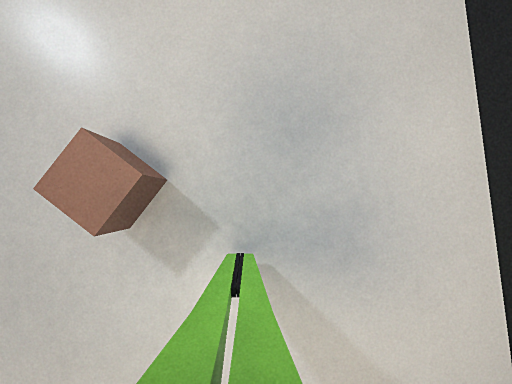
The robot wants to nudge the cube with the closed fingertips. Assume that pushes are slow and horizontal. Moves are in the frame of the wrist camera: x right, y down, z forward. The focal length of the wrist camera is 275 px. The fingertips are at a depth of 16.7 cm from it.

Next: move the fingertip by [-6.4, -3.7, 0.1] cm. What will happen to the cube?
It slides along with almost no turn.
